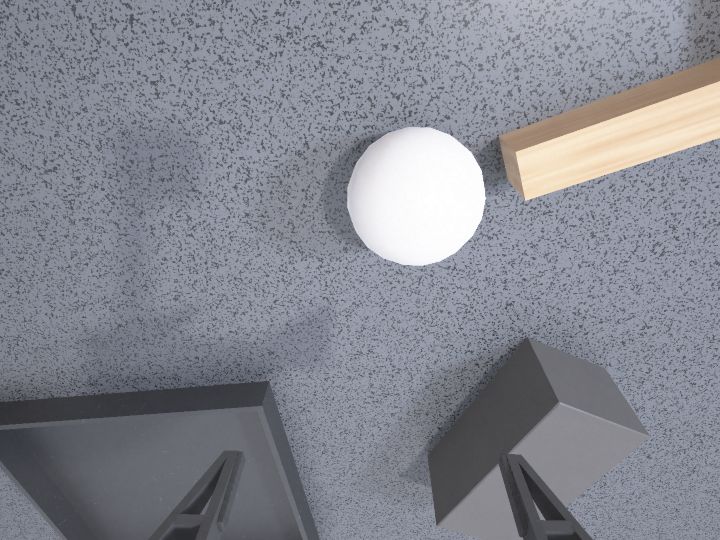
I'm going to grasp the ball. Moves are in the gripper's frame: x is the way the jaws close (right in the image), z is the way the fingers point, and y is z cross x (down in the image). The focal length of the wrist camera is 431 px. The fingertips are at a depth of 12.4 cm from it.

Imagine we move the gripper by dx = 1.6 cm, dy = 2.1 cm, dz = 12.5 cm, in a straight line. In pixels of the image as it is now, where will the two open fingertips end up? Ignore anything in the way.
(335, 285) and (465, 285)

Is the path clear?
Yes.
